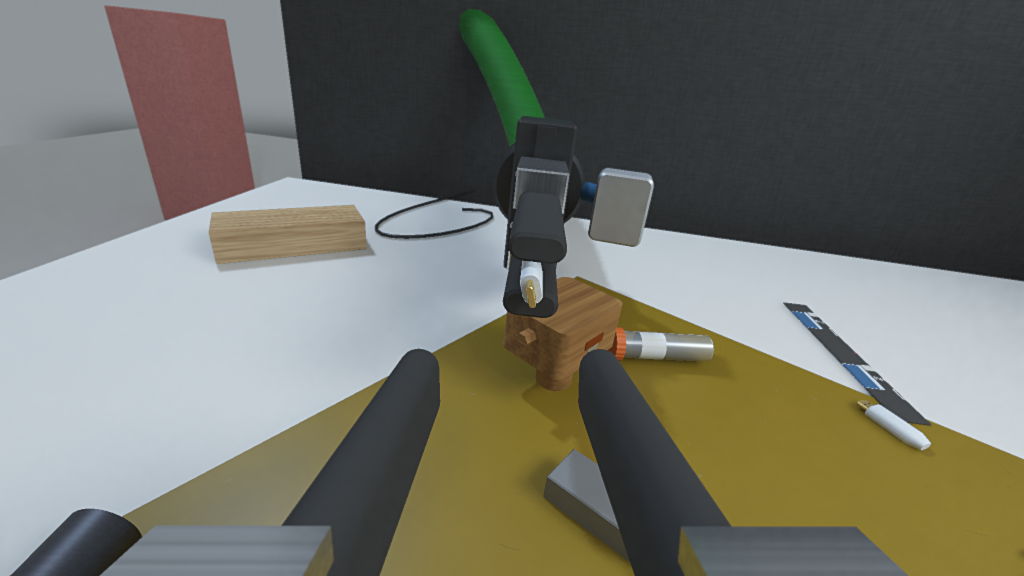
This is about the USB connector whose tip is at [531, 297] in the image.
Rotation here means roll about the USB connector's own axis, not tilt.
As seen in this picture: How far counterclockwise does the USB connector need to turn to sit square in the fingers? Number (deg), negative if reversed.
-17
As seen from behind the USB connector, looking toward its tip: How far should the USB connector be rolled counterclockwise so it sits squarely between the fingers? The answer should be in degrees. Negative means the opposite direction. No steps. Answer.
17
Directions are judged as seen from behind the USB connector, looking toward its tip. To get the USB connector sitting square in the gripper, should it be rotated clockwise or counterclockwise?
counterclockwise
